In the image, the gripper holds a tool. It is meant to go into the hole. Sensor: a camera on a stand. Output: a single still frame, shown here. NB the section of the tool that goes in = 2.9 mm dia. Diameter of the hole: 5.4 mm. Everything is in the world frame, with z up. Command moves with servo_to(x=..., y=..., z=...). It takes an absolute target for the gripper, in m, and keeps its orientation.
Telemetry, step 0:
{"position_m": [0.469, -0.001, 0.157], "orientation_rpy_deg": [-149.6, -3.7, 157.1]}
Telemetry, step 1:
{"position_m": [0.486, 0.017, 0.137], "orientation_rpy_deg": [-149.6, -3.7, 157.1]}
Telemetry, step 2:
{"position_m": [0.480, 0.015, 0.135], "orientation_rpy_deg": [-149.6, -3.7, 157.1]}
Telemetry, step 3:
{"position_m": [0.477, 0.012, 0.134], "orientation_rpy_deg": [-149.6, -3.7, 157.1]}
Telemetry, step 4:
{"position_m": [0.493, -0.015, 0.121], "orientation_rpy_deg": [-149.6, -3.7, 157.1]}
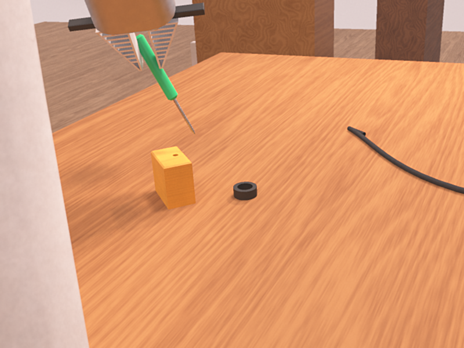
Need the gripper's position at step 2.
[0.480, 0.015, 0.135]
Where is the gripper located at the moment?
[0.493, -0.015, 0.121]
